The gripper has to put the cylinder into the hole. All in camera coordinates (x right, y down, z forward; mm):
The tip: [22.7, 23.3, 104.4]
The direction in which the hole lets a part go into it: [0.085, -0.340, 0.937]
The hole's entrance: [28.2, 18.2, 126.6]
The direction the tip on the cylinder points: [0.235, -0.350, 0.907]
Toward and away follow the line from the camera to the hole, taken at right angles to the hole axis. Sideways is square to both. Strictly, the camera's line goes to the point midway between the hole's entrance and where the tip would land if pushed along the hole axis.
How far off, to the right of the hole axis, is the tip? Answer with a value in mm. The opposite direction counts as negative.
-2.7

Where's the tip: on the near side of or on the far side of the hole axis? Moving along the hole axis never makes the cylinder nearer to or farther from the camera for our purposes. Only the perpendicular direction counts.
Near side

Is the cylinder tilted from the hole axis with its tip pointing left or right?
Right
